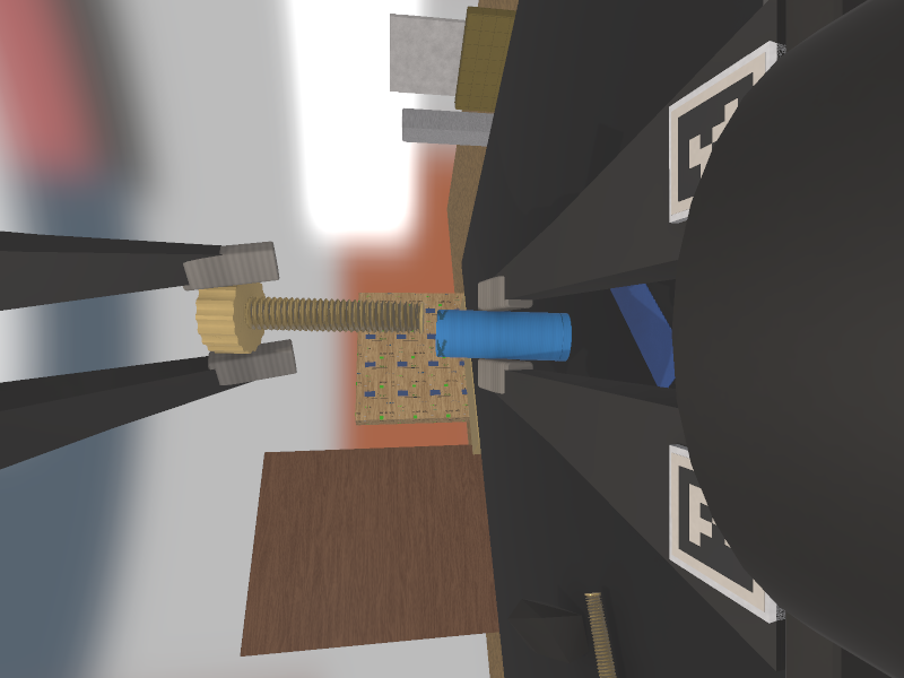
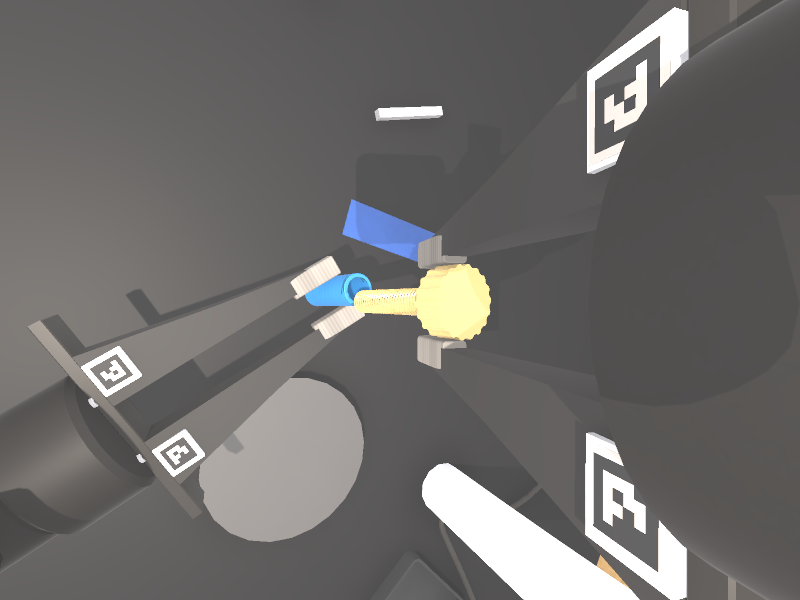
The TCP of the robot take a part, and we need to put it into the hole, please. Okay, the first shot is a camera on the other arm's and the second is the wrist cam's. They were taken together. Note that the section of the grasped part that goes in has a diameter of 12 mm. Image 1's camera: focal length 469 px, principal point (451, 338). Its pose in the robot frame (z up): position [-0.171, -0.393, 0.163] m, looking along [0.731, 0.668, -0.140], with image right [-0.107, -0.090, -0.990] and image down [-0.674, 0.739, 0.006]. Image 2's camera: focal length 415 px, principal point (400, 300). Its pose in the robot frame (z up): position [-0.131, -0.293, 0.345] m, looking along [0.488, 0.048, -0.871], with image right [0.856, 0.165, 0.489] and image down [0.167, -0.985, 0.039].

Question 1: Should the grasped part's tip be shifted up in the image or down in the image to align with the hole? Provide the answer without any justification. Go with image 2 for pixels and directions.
up
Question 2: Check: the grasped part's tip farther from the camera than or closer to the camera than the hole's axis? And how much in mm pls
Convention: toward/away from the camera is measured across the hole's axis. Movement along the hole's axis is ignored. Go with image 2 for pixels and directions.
closer, 0.6 mm
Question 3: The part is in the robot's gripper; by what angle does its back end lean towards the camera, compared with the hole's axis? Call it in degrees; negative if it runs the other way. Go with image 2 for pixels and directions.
2
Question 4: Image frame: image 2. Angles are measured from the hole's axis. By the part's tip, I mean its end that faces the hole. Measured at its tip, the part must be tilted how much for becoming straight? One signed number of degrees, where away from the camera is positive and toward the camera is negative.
-2°
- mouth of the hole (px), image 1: (437, 333)
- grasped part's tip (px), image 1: (423, 317)
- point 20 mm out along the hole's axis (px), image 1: (382, 331)
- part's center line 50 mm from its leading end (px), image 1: (281, 313)
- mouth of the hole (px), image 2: (358, 289)
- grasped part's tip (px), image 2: (363, 301)
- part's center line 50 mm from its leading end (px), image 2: (425, 301)
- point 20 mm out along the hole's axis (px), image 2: (380, 288)
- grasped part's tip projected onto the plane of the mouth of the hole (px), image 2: (358, 301)
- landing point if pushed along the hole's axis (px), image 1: (437, 318)
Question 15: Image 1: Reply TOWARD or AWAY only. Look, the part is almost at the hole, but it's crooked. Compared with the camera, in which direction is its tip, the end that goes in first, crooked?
AWAY
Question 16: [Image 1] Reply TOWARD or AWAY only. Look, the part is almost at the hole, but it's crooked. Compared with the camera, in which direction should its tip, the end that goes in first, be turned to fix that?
TOWARD
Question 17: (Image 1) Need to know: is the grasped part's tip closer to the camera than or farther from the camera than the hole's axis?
closer
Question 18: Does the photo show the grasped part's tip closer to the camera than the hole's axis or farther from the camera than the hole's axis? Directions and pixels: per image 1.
closer
